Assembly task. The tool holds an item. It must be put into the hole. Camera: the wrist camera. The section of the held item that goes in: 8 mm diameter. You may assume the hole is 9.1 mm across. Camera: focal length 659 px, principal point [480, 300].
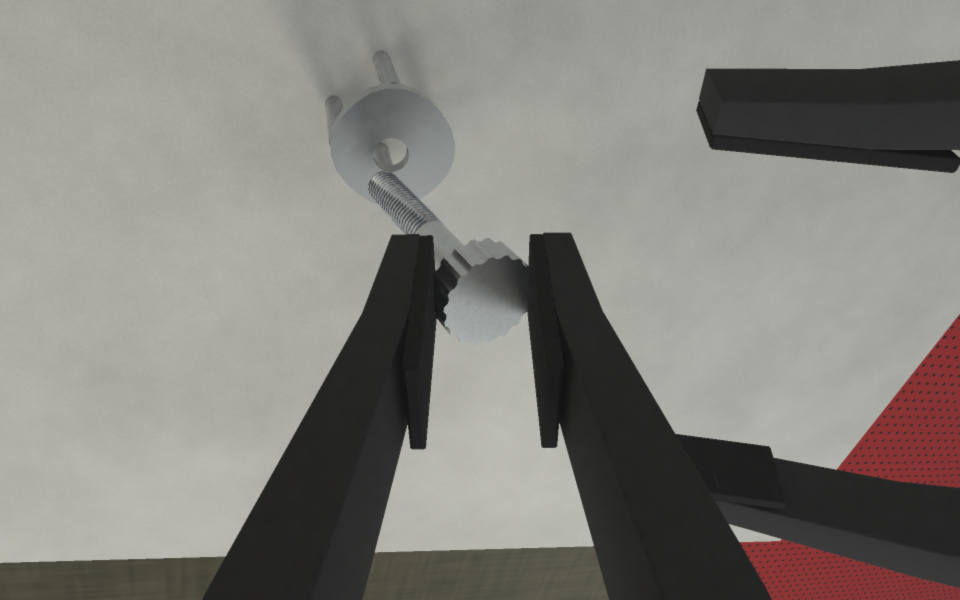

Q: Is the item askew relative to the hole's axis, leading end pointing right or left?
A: Left
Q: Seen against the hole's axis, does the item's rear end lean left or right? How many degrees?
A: 15.0 degrees right
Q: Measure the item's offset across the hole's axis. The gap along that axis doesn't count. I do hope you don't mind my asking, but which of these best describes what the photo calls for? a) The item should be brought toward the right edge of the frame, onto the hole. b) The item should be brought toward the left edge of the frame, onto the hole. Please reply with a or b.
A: a
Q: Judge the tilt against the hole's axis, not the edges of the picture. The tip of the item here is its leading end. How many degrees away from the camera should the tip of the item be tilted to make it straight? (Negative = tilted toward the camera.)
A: 2.7°
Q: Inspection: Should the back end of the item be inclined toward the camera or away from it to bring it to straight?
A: The back end should be inclined 2.7° toward the camera.
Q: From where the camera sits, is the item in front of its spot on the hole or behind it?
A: behind
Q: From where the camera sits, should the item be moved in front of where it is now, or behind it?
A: in front
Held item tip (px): [382, 185]
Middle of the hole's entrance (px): [391, 155]
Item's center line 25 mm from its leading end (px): [424, 230]
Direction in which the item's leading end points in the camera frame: [-0.47, -0.52, 0.72]
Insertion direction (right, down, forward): [-0.22, -0.57, 0.79]
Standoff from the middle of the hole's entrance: 11.0 mm
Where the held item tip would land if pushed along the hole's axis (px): [378, 166]
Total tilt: 15.3 degrees
